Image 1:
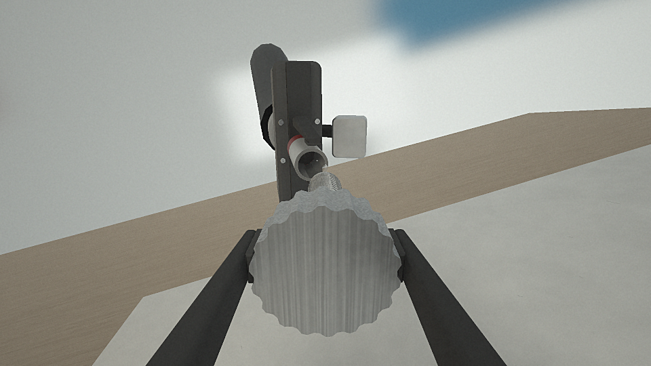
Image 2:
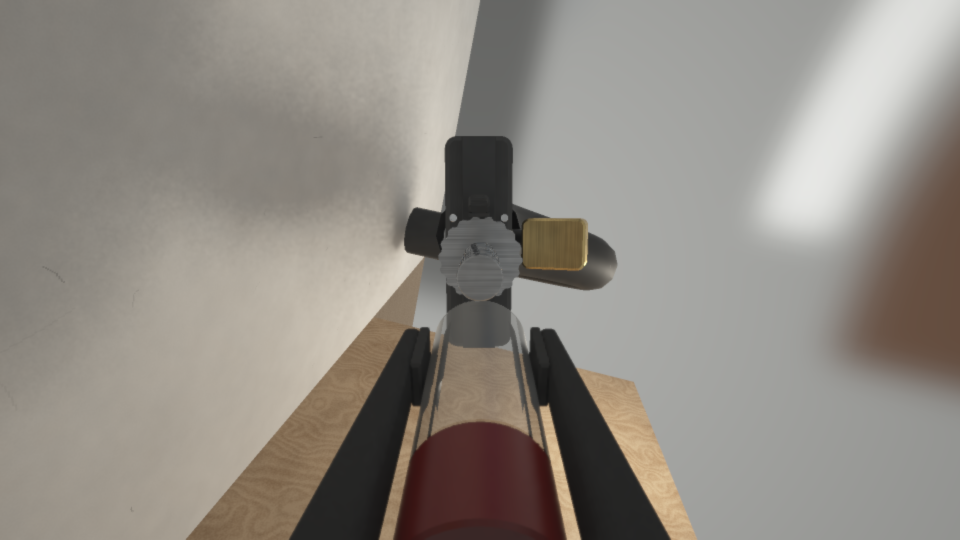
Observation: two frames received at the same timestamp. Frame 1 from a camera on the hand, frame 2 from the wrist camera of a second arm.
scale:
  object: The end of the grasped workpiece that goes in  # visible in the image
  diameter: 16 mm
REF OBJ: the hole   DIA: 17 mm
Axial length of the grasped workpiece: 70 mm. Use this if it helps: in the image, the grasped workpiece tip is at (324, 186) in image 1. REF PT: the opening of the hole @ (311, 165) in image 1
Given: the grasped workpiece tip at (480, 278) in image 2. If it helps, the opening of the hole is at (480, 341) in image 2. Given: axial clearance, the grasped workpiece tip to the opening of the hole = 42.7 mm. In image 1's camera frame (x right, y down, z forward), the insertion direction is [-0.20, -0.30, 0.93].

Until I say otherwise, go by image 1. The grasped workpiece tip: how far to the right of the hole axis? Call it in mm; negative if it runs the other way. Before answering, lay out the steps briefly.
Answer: Tip at (324, 186), hole at (311, 165)
Gap along the axis ≈ 42.7 mm
Pushed straight in, it lands at (310, 165)
Its miss has a component of 0.7 px left
Scale that way ≈ 1.6 px/mm
Offset = 0.7 / 1.6 = 0.4 mm
Answer: -0.4

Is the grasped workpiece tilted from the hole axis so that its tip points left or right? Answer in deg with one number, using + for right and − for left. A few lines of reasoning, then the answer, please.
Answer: Tip at (324, 186)
50 mm back along its center line: (325, 237)
If it were straight, that would be at (356, 236)
The difference has a component of 30.4 px left
At about 3.04 px/mm, that's 30.4 / 3.04 = 10.0 mm
Its rear end leans asin(10.0 / 50) = 12° that way, so its tip points right
Answer: 12
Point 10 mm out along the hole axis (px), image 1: (314, 169)
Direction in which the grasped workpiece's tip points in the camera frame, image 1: [0.00, -0.31, 0.95]
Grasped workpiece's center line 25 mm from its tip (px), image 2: (480, 268)
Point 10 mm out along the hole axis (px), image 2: (480, 322)
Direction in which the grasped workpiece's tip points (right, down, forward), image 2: [0.00, 0.14, -0.99]
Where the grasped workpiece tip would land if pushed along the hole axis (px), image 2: (480, 343)

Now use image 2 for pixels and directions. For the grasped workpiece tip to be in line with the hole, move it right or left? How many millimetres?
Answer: 0.0 mm
